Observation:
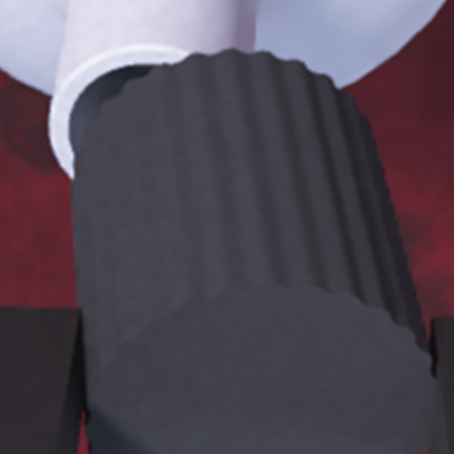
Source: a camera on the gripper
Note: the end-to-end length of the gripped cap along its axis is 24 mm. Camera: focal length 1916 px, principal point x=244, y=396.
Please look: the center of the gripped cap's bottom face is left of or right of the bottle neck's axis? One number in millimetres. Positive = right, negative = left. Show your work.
Leading end at x=226, y=181, bottle neck at x=150, y=134
Gap along the axis ≈ 5.5 mm
Pushed straight on, it lands at x=228, y=134
Its miss has a component of 77.3 px right
Scale that way ≈ 14.37 px/mm
Offset = 77.3 / 14.37 = 5.4 mm
So: +5.4
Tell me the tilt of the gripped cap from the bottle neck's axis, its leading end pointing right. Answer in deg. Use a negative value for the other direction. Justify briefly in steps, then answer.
Leading end at x=226, y=181
20 mm back along its center line: x=257, y=379
If it were straight, that would be at x=216, y=380
The difference has a component of 40.5 px right
At about 16.71 px/mm, that's 40.5 / 16.71 = 2.4 mm
Its tail end leans asin(2.4 / 20) = 7° that way, so its leading end points left
So: -7
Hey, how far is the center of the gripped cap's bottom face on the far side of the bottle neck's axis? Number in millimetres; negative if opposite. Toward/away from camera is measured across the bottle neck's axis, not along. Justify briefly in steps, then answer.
Leading end at x=226, y=181, bottle neck at x=150, y=134
Gap along the axis ≈ 5.5 mm
Pushed straight on, it lands at x=228, y=134
Its miss has a component of 5.7 px closer to the camera
Scale that way ≈ 11.89 px/mm
Offset = 5.7 / 11.89 = 0.5 mm
So: -0.5
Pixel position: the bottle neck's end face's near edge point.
x=155, y=47
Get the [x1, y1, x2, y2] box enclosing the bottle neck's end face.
[50, 46, 252, 215]
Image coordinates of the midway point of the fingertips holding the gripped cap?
x=255, y=350
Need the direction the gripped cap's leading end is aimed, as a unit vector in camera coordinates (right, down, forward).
[-0.10, -0.67, 0.73]
